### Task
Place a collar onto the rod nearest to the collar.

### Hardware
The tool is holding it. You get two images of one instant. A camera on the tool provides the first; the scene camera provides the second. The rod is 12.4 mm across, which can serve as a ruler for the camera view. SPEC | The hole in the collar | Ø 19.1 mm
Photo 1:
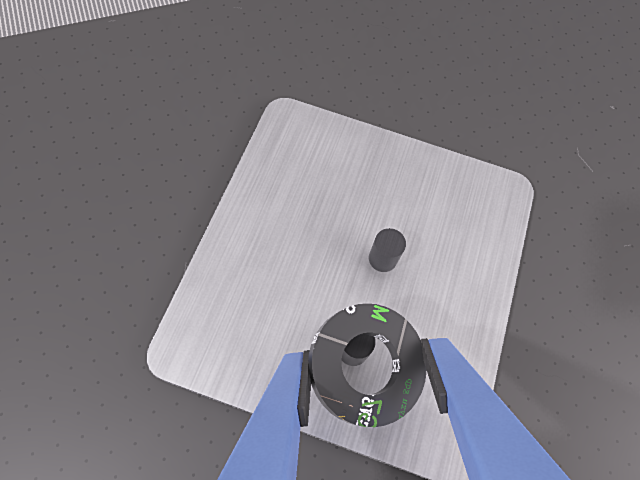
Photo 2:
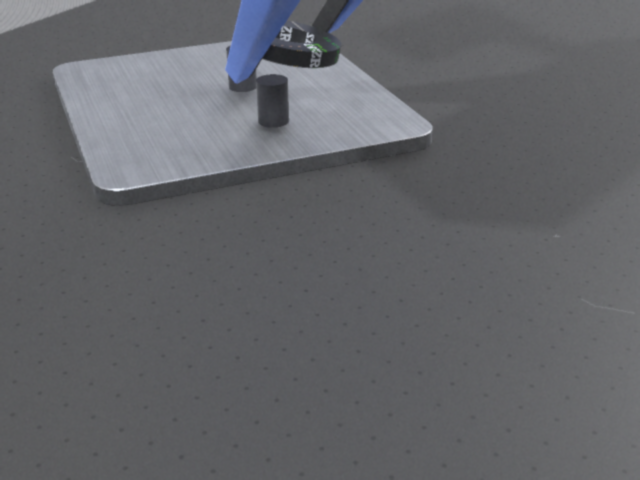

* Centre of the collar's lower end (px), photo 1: (364, 364)
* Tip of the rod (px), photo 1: (358, 341)
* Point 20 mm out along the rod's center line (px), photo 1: (366, 328)
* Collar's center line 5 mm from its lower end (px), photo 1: (369, 363)
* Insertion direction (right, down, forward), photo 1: [-0.07, 0.37, 0.93]
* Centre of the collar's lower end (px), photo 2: (287, 50)
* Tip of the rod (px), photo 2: (271, 79)
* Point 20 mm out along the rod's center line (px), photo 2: (269, 28)
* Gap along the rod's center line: 14.0 mm
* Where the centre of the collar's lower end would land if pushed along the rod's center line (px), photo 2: (289, 86)
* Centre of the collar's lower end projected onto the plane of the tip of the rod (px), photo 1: (359, 370)
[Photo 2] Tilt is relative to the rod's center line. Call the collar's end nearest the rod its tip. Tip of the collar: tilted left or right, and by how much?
Left by 11.5°
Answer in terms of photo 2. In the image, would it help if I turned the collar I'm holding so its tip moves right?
Yes
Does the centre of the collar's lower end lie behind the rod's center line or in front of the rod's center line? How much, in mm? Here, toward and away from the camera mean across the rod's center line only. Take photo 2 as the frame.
8.0 mm in front
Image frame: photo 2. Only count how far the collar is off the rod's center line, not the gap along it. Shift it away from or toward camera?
Away
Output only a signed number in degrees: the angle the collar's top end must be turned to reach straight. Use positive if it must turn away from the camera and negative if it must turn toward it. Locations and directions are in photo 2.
-1.9
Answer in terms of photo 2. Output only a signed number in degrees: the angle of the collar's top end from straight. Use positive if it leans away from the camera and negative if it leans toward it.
1.9
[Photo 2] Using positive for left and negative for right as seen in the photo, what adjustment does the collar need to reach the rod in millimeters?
+6.4 mm
